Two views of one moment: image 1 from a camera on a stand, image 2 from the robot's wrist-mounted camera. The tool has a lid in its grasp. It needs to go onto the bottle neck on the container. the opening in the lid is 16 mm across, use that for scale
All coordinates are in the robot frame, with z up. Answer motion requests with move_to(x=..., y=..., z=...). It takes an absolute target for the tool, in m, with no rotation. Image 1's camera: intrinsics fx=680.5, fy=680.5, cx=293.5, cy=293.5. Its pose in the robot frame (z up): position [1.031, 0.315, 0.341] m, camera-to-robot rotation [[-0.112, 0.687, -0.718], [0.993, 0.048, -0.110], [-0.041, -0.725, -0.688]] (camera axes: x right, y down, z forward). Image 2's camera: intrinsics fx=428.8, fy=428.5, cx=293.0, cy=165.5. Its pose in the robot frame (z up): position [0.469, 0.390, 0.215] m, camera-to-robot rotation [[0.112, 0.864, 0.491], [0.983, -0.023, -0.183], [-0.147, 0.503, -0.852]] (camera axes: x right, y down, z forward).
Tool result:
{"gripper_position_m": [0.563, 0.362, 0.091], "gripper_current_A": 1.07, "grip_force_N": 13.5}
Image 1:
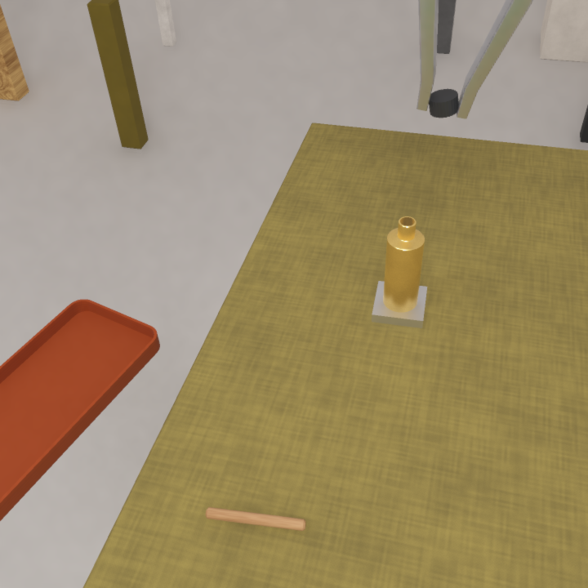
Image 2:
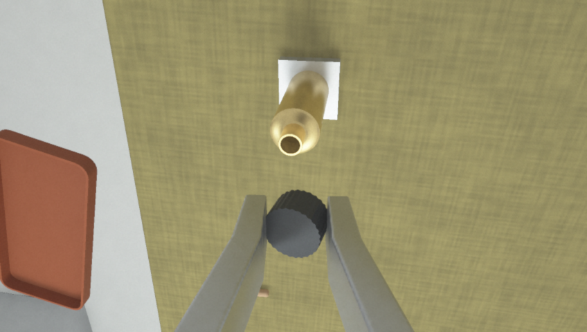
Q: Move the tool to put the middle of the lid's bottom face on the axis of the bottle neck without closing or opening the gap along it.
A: move_to(x=0.580, y=0.341, z=0.091)
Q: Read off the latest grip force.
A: 13.5 N
